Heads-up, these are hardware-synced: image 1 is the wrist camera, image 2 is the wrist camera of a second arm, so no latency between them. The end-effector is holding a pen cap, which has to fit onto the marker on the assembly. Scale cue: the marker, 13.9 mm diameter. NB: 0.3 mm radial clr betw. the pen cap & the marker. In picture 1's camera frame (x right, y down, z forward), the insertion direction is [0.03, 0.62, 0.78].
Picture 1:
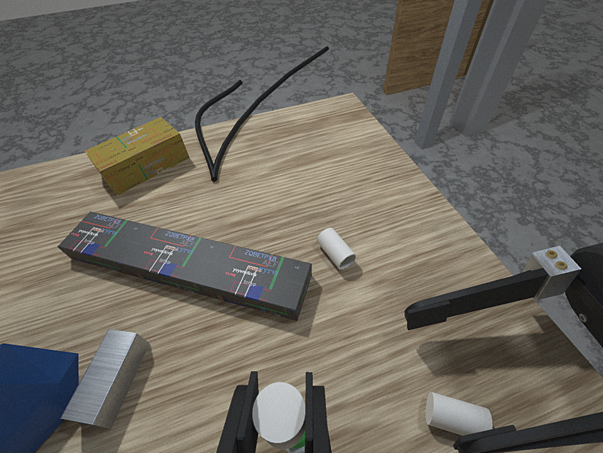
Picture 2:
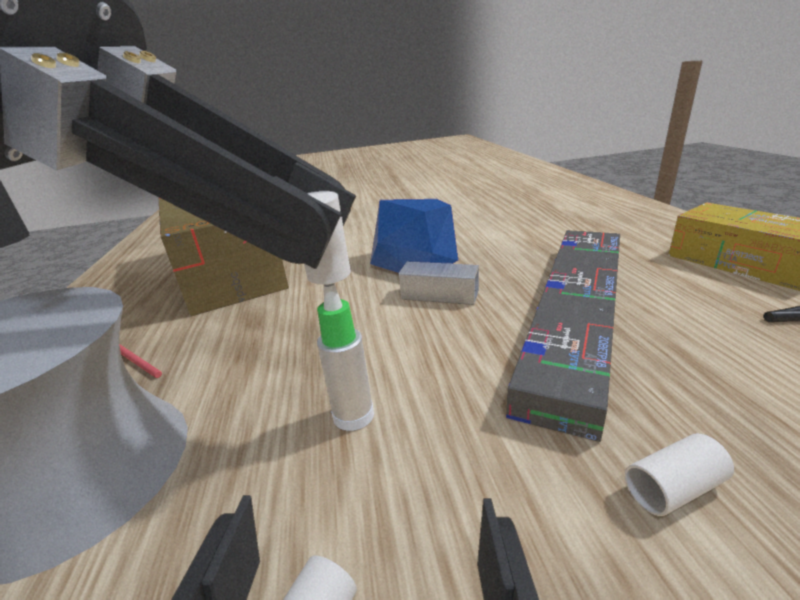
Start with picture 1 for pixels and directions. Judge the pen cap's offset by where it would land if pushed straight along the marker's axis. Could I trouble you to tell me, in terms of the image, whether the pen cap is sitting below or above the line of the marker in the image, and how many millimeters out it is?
Below, 0.6 mm
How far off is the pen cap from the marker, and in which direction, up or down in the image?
0.6 mm down
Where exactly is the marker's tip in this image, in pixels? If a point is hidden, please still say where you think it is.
(293, 422)
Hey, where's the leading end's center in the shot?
(284, 423)
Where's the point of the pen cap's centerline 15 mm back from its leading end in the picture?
(281, 417)
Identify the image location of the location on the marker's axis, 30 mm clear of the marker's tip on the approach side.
(287, 409)
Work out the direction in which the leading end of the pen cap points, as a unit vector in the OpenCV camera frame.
[0.00, 0.62, 0.78]
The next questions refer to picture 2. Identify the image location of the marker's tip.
(328, 284)
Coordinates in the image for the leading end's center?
(329, 274)
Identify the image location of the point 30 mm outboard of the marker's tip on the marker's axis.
(314, 206)
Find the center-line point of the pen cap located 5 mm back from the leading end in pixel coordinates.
(326, 262)
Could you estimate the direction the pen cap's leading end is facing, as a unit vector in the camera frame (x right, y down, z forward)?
[0.10, 0.86, 0.51]
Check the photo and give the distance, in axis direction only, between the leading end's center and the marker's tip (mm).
2.4
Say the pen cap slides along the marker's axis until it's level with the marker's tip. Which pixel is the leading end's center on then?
(330, 280)
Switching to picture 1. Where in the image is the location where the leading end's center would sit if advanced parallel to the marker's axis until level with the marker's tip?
(284, 424)
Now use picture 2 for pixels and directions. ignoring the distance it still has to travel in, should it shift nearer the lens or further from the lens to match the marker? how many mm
nearer the lens, 3.5 mm
